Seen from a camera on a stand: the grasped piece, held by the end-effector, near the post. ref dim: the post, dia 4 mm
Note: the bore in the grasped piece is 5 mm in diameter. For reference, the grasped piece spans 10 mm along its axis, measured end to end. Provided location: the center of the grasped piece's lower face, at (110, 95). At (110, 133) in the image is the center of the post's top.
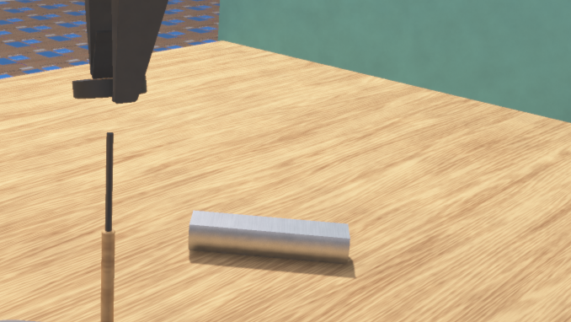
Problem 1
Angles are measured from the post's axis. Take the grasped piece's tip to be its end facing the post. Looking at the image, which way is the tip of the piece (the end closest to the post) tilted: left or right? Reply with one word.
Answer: right
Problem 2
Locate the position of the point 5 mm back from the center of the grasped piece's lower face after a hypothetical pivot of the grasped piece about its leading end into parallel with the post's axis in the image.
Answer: (110, 86)
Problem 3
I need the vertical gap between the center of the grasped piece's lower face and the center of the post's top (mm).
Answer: 19.5
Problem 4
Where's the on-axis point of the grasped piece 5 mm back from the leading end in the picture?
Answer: (109, 86)
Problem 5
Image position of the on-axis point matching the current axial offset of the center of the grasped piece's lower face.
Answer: (110, 99)
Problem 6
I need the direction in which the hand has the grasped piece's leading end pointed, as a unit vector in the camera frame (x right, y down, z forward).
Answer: [0.07, 0.99, 0.11]
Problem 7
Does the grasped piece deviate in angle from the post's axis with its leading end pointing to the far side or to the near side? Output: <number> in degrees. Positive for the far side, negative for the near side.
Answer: -13
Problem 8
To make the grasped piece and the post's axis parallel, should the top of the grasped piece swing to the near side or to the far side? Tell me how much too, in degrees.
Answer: 13 deg to the near side
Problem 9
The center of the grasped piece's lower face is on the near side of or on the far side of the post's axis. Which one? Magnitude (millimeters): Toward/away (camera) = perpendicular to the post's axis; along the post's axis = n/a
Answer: 7.4 mm to the far side
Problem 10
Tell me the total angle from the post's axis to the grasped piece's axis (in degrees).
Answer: 14
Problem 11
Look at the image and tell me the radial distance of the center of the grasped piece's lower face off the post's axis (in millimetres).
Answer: 7.4
